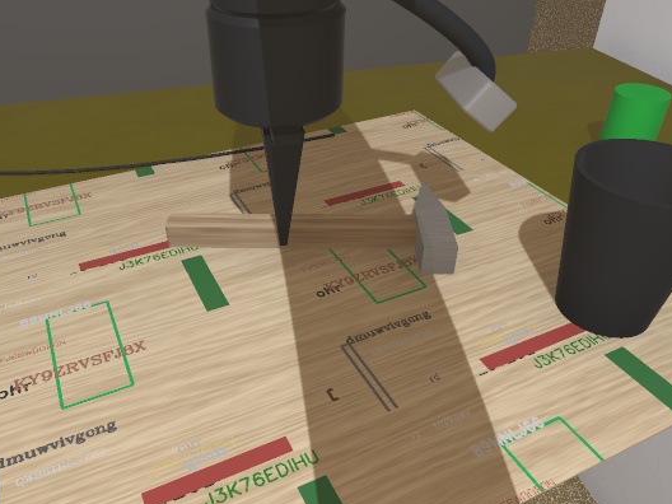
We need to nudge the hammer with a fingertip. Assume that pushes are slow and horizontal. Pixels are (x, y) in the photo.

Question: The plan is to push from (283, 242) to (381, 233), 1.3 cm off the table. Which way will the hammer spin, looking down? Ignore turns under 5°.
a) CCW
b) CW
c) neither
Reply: b
